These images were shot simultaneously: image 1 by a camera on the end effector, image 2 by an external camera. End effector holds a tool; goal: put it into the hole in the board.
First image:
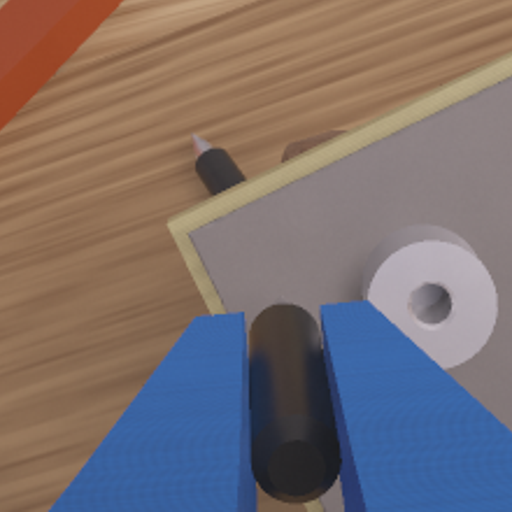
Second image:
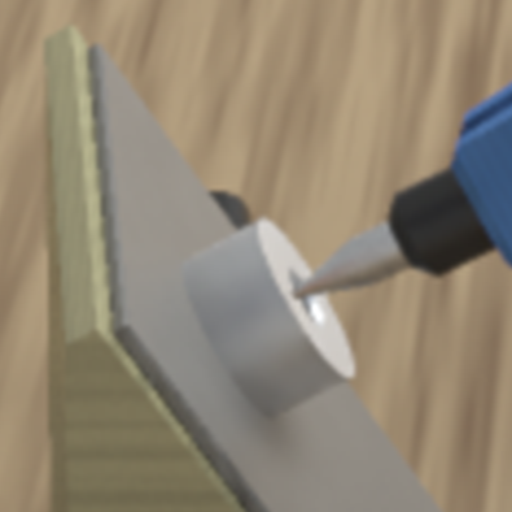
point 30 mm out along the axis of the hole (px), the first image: (467, 379)
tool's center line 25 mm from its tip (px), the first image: (287, 366)
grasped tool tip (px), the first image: (280, 299)
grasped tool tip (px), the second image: (293, 295)
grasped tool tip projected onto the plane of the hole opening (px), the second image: (263, 311)
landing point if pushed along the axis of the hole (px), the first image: (280, 291)
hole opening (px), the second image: (306, 297)

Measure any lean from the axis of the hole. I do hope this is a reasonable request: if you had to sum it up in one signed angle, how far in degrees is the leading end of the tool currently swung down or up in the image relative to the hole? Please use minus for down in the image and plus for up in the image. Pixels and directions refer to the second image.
+2°

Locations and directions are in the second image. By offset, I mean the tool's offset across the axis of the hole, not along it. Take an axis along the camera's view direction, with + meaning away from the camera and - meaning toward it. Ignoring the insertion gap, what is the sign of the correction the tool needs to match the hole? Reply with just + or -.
+

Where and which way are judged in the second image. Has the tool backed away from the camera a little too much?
No
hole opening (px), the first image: (432, 305)
